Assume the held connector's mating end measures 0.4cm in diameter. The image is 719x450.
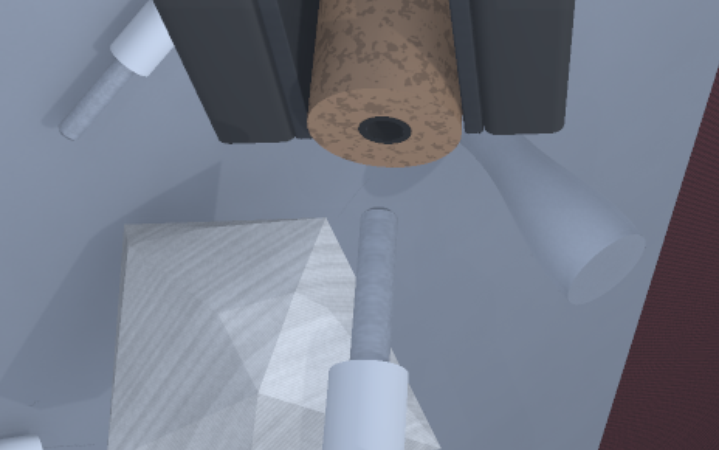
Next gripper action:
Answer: It's lined up and straight, so push it straight in.
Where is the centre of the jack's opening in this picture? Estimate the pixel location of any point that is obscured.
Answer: (385, 130)
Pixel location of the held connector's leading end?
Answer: (379, 212)
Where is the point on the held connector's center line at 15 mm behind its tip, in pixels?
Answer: (370, 344)
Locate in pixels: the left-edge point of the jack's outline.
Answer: (365, 128)
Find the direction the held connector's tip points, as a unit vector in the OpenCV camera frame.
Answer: [-0.01, -0.90, 0.43]
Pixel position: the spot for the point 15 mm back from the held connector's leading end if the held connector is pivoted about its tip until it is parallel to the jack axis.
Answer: (370, 344)
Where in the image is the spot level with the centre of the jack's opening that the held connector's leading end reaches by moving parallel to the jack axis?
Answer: (385, 130)
